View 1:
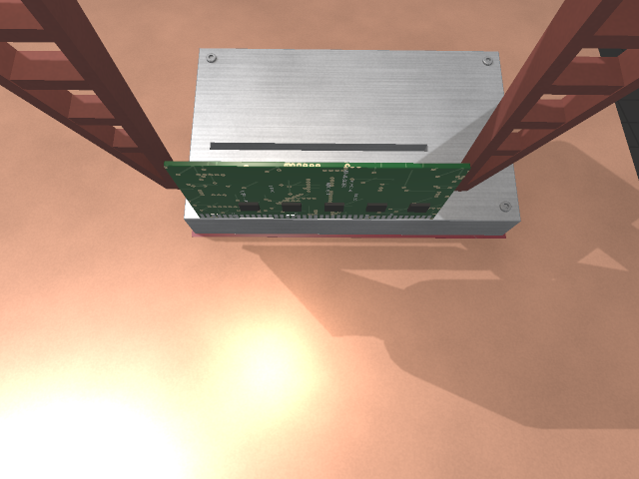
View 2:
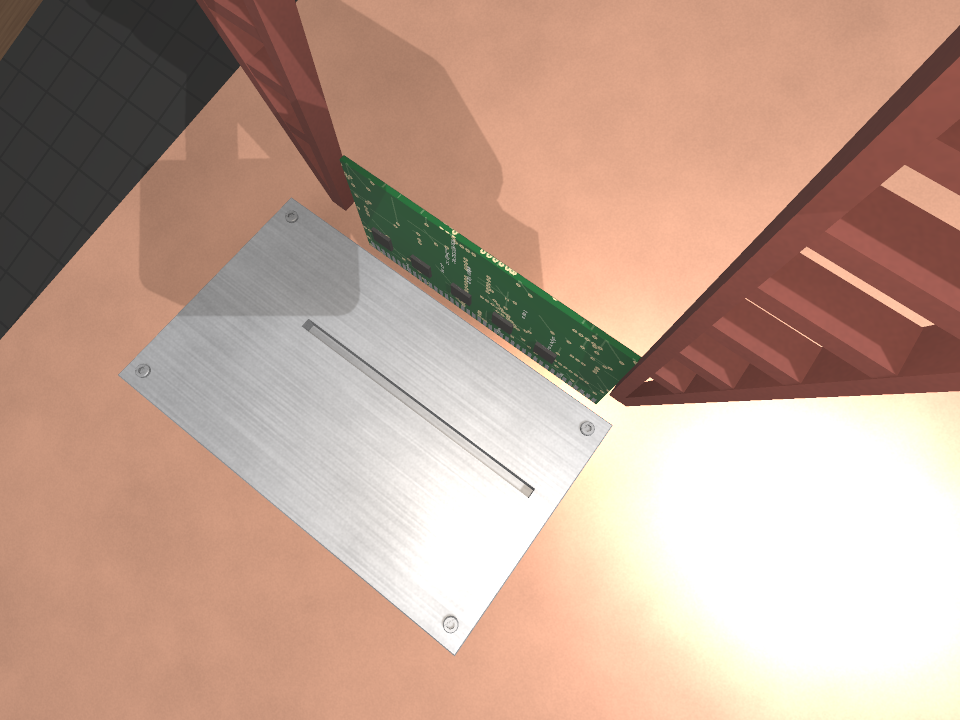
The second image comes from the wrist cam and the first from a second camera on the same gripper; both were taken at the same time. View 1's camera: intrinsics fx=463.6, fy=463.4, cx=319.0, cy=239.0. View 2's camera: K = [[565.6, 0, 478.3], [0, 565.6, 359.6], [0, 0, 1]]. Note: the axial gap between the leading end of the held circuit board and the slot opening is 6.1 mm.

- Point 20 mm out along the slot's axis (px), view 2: [406, 387]
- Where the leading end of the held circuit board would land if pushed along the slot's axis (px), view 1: [316, 222]
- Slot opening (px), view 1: [319, 146]
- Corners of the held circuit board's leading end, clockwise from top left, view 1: [205, 213], [427, 215], [427, 219], [205, 218]
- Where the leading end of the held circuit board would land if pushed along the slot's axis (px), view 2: [479, 326]

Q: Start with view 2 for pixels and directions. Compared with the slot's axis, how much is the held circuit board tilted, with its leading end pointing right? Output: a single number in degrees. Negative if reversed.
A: 0

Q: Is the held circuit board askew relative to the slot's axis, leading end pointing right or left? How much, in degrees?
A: 0°
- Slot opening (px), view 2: [413, 404]

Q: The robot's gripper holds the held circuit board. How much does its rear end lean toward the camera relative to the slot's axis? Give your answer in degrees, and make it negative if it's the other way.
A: 0
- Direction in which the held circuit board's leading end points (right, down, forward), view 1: [-0.01, 0.29, 0.96]

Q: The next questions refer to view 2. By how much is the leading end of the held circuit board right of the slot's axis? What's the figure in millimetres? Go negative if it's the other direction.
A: +22.8
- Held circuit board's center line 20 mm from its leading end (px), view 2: [481, 292]

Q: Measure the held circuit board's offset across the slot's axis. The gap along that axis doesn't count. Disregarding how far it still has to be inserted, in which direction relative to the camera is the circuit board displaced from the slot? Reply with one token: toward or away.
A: away

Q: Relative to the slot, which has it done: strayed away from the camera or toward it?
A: away
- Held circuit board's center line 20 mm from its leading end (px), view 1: [317, 195]
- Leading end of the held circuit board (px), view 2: [479, 319]
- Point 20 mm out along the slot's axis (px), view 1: [319, 119]
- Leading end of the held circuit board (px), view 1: [316, 216]

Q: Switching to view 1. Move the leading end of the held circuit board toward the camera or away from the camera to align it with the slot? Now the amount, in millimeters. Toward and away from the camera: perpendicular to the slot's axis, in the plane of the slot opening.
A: 31.1 mm away
